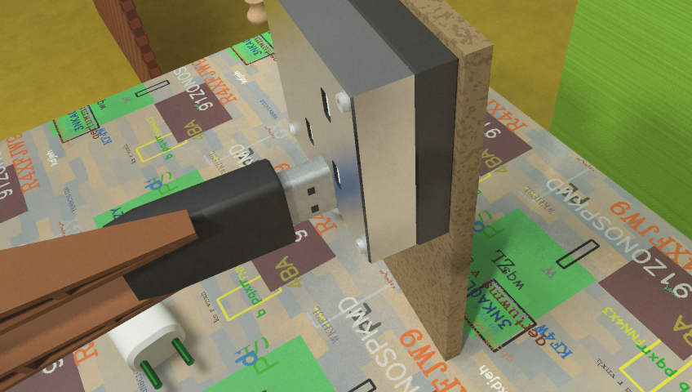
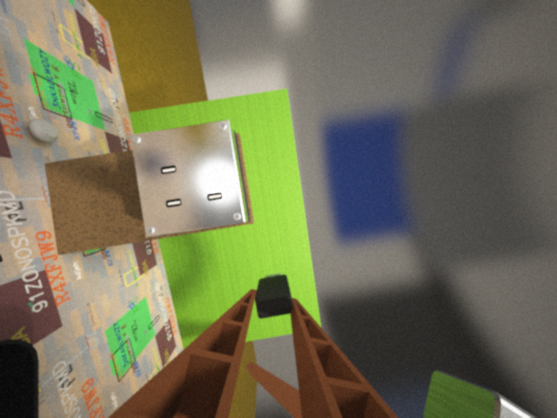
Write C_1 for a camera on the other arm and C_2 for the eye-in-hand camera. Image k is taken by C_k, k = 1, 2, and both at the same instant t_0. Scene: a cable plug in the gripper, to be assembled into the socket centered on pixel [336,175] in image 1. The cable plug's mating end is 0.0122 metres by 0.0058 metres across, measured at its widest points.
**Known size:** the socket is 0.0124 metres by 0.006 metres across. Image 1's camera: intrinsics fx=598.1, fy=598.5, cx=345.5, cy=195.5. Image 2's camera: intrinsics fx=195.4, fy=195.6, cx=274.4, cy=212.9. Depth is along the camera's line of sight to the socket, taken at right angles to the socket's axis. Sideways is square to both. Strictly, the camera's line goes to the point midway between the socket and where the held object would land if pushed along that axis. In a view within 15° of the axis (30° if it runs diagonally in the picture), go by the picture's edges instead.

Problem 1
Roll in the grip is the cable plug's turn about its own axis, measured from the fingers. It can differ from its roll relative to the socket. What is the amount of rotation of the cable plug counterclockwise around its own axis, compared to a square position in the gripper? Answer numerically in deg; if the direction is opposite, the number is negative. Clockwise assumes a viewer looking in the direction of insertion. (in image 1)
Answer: 22.0
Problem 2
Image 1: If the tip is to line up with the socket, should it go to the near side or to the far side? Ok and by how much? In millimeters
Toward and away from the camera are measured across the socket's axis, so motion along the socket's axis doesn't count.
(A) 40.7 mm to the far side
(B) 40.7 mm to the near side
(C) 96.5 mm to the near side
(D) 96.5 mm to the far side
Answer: D
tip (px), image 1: (330, 182)
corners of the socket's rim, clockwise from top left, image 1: (331, 158), (338, 168), (341, 191), (335, 181)
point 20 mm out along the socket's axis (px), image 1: (286, 194)
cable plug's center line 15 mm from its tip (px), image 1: (261, 209)
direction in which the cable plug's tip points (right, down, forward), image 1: [0.91, -0.37, 0.21]
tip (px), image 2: (273, 278)
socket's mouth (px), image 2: (173, 202)
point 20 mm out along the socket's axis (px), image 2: (159, 201)
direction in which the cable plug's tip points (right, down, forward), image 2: [-0.01, 0.01, 1.00]
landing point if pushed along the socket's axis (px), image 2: (273, 269)
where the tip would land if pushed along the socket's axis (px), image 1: (424, 145)
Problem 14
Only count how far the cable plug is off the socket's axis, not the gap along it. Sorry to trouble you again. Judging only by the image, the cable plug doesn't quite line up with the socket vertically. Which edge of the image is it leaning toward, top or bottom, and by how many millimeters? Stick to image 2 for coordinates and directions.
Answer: Bottom, 79.8 mm
